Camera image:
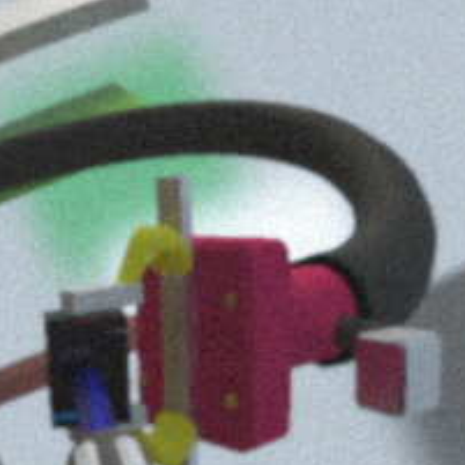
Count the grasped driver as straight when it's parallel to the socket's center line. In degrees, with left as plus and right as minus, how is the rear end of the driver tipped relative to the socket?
+2°
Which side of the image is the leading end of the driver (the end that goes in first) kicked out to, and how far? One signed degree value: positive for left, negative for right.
-2°
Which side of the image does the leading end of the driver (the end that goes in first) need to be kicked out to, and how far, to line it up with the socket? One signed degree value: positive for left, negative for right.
2°
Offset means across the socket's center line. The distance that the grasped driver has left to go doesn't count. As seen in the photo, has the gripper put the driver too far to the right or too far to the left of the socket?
It has put it too far to the right.
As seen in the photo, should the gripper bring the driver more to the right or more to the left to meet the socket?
It should bring it more to the left.
